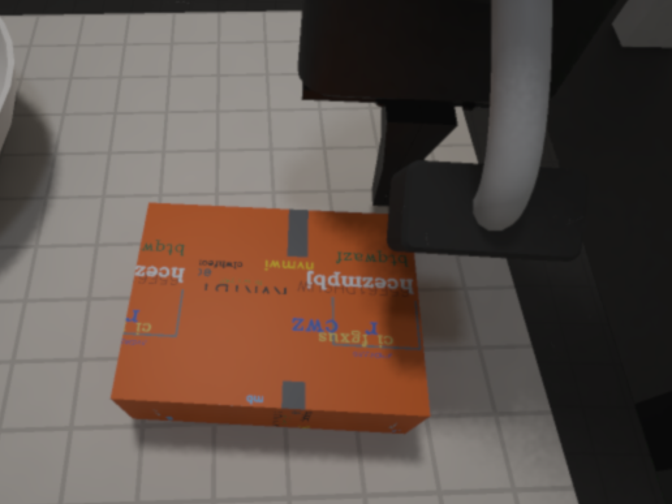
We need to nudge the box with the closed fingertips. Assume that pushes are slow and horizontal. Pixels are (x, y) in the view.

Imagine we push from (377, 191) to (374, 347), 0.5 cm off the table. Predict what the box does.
It slides, and turns clockwise by about 35° (seen from above).
